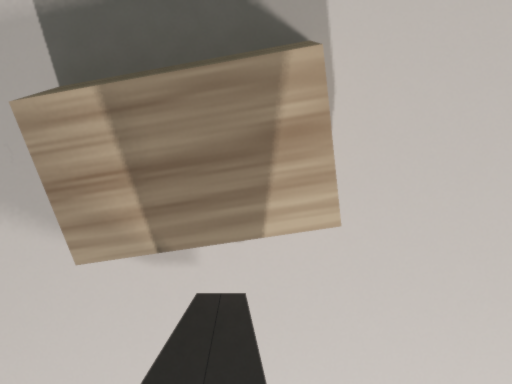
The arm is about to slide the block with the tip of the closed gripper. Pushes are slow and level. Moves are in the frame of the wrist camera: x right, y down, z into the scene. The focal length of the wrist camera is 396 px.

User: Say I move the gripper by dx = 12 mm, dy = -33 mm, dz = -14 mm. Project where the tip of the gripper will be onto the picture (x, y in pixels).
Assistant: [270, 170]

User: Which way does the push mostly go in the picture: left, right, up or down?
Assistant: up

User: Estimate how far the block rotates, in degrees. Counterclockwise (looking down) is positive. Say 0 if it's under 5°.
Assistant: 27

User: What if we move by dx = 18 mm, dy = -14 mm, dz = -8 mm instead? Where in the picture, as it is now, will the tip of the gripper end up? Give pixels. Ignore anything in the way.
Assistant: [296, 255]
